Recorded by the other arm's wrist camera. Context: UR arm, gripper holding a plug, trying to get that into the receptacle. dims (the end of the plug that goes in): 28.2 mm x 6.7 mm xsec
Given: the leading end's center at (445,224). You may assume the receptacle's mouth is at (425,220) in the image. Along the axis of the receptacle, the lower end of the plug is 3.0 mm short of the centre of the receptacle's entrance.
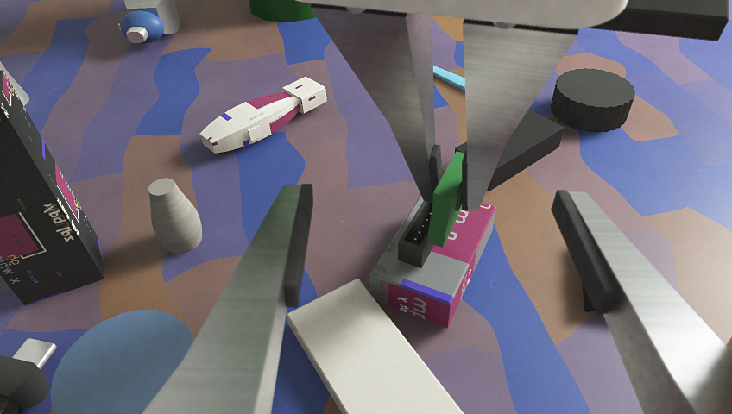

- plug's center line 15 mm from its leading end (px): (450,195)
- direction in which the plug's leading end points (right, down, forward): [-0.04, 0.76, 0.65]
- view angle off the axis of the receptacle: 45 deg
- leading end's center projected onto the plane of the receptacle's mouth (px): (445,229)
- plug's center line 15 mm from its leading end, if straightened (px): (447,197)
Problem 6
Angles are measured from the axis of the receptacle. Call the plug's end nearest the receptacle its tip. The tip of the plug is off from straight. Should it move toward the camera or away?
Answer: away
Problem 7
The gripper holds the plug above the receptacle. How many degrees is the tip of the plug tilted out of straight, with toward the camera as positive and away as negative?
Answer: +3°
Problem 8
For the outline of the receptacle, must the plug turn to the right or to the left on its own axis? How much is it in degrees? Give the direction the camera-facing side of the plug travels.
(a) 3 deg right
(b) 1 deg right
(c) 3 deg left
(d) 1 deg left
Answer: c
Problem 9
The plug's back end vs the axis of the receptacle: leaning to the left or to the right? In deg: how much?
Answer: 4 deg right
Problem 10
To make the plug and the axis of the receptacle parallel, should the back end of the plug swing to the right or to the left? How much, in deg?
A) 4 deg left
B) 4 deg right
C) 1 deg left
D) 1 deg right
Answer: A
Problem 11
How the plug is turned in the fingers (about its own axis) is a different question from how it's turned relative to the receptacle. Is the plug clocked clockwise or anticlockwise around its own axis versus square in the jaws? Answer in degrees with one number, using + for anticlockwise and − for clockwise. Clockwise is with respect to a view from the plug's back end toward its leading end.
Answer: -3
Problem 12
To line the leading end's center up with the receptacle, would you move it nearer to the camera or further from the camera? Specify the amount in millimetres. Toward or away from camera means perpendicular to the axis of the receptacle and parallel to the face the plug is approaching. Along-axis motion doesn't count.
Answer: 4.4 mm further
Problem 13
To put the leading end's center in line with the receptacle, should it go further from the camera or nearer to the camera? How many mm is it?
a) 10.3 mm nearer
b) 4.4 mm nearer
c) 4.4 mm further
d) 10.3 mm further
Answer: c
